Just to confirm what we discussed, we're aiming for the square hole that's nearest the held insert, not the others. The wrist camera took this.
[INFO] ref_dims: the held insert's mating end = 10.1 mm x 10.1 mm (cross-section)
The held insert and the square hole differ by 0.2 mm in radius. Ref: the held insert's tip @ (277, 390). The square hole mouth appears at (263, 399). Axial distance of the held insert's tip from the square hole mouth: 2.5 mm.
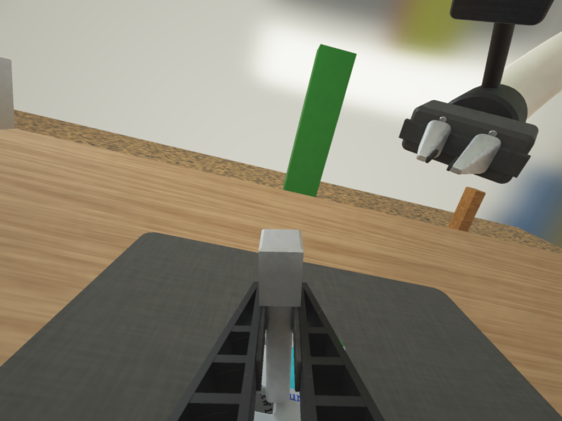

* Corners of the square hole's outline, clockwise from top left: (253, 384), (276, 389), (274, 414), (249, 409)
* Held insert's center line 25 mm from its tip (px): (278, 349)
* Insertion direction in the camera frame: [-0.23, 0.90, 0.36]
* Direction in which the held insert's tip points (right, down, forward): [-0.02, 0.92, 0.38]
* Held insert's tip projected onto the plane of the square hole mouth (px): (276, 394)
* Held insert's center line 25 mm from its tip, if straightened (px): (291, 350)

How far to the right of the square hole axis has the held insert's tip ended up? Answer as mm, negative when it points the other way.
+4.6

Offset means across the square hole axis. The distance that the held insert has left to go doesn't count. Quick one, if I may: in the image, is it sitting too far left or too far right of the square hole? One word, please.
right

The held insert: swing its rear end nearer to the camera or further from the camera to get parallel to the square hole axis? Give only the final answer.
Further

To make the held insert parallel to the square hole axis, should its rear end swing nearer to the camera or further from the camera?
Further

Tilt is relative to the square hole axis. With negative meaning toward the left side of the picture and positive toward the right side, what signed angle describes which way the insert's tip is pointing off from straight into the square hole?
+11°

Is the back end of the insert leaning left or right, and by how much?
Left, 11°

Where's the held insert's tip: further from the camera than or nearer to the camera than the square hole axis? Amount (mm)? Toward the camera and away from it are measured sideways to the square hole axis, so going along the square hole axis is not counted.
4.3 mm further
